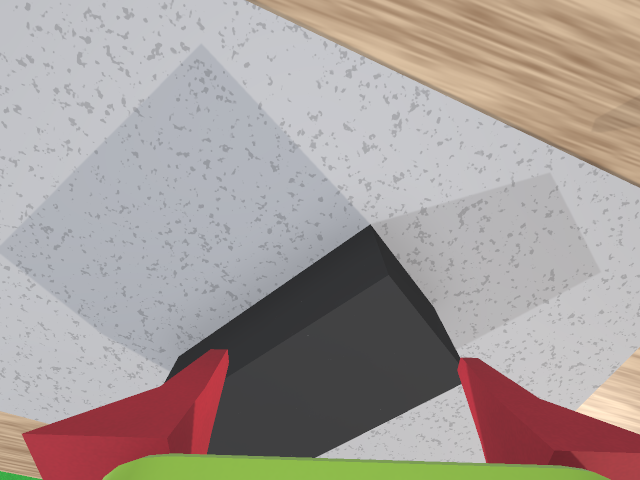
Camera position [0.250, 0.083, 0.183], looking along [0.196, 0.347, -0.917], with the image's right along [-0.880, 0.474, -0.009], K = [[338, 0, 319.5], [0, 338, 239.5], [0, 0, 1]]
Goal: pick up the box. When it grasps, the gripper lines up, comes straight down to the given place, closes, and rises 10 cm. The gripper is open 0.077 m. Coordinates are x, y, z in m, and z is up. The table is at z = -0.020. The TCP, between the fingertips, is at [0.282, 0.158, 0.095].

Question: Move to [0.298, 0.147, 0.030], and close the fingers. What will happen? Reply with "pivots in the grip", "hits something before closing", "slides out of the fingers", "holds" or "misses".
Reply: hits something before closing

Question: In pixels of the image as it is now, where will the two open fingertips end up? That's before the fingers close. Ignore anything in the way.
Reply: [222, 261] and [373, 266]
